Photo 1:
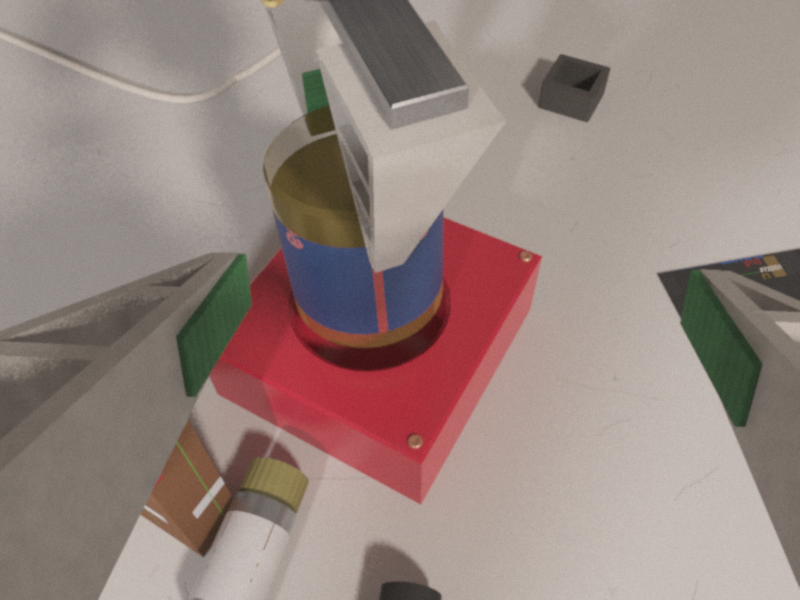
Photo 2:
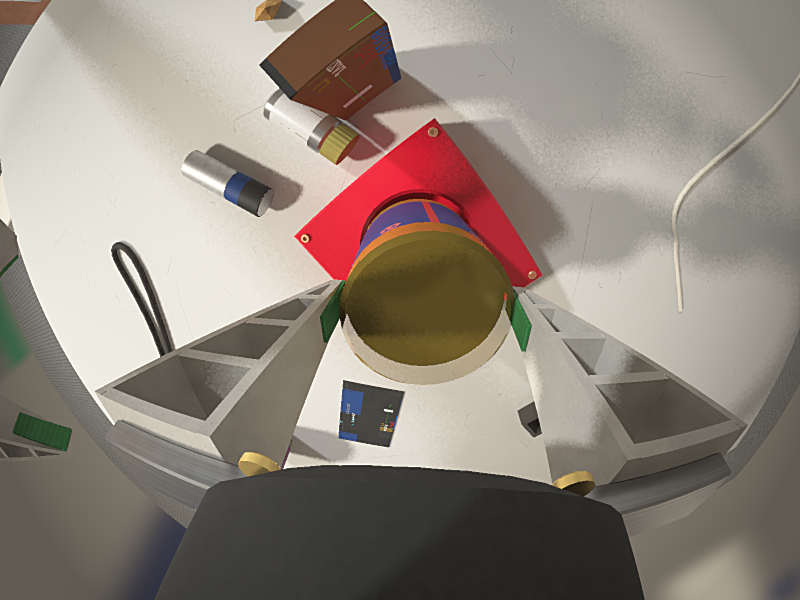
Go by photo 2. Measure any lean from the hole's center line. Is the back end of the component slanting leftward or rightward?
It slants rightward.
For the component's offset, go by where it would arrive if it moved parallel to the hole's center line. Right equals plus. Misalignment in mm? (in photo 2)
-0.9 mm
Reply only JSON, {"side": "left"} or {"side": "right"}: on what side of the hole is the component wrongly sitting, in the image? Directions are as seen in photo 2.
{"side": "left"}
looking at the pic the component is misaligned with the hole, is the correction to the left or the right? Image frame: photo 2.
to the right
